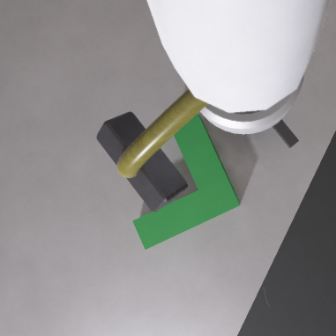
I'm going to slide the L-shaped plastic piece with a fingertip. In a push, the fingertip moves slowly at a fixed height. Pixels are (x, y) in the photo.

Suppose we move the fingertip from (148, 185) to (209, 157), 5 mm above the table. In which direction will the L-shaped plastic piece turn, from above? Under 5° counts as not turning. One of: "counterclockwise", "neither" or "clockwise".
clockwise
